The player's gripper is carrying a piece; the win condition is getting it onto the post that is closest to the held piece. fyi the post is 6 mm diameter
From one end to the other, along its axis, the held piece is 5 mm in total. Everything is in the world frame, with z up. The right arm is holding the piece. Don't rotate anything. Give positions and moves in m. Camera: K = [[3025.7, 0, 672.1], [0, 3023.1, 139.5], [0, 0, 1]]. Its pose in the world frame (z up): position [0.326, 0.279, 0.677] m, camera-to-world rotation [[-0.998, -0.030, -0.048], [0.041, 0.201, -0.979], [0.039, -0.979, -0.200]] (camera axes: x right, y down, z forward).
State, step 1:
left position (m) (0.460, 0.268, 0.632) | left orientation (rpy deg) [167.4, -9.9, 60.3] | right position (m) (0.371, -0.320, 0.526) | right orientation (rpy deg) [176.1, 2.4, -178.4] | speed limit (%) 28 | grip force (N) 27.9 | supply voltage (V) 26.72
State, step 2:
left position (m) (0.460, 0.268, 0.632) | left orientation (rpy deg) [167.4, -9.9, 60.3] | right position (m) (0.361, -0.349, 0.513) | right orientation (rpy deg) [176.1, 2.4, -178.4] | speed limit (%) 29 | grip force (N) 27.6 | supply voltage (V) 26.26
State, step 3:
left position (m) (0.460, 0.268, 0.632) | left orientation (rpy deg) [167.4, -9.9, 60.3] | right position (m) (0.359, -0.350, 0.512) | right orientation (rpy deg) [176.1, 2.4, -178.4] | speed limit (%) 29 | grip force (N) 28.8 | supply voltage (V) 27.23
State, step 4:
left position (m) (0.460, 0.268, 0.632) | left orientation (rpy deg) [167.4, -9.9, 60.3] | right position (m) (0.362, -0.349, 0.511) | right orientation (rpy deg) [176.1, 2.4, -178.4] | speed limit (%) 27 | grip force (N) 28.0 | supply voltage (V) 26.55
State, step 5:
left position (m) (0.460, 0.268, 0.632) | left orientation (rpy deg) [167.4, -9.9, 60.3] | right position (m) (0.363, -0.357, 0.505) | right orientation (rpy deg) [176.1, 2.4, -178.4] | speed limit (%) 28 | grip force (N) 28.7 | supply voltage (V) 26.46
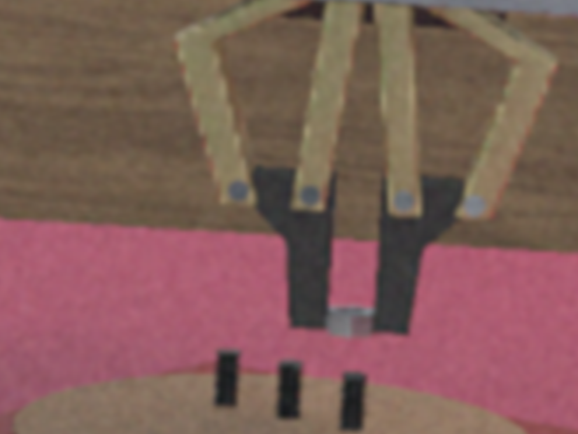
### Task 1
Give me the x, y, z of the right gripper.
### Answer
(0.363, -0.357, 0.505)

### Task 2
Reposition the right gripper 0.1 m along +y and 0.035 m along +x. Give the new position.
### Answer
(0.398, -0.257, 0.505)
